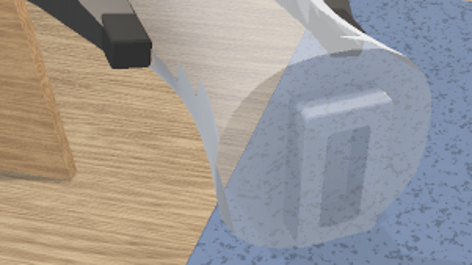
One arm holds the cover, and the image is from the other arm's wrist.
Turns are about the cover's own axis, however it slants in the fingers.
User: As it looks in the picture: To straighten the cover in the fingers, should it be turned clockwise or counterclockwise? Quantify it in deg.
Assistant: 7 degrees clockwise
